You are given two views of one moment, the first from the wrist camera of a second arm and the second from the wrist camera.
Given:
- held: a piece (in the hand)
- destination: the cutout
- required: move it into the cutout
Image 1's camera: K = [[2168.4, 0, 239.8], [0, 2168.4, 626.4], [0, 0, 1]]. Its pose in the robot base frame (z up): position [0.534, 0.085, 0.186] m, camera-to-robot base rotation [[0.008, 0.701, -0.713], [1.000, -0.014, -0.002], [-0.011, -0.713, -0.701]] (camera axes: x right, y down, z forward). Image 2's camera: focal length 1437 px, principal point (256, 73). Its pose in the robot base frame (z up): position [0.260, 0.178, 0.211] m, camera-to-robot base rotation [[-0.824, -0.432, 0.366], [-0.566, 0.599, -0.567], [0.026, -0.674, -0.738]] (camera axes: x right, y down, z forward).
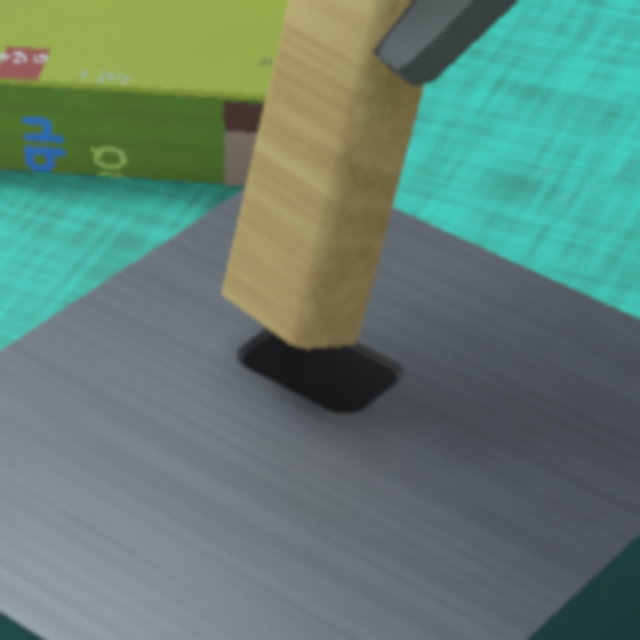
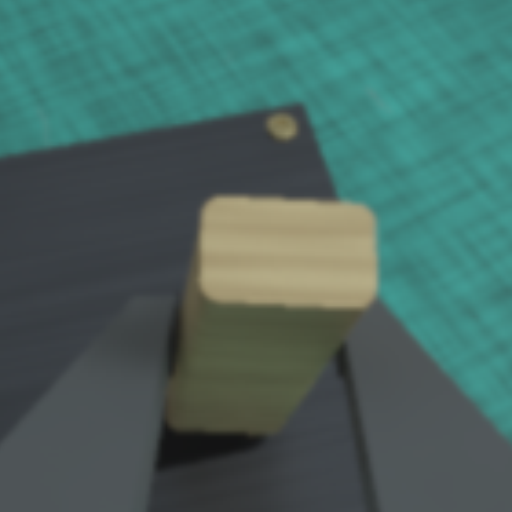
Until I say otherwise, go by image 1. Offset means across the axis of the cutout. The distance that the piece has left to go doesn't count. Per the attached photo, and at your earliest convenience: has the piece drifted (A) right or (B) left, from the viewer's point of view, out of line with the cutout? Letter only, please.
B
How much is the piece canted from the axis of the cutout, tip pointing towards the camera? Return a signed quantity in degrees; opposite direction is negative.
15
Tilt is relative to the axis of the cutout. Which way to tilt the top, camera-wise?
Toward the camera.
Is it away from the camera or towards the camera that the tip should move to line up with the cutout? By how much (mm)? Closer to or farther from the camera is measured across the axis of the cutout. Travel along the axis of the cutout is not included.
2.5 mm towards
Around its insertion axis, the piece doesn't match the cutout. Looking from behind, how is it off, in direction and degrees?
Clockwise by 15°
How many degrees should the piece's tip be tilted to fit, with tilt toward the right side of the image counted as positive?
13°
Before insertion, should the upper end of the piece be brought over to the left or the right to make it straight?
left
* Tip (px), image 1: (289, 316)
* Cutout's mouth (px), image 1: (319, 363)
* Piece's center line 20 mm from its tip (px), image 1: (327, 160)
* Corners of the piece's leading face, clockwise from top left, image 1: (215, 290), (281, 286), (364, 343), (297, 349)
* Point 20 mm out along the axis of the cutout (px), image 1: (321, 226)
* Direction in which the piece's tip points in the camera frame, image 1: [-0.21, 0.85, 0.48]
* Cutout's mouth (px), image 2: (196, 421)
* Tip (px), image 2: (226, 394)
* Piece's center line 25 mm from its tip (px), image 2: (242, 358)
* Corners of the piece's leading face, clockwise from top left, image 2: (168, 356), (285, 361), (284, 433), (165, 429)
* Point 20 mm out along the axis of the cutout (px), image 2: (195, 348)
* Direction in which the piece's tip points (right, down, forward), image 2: [-0.10, 0.39, 0.91]
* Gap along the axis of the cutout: 5.2 mm
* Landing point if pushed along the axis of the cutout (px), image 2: (225, 412)
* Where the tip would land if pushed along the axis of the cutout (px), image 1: (289, 351)
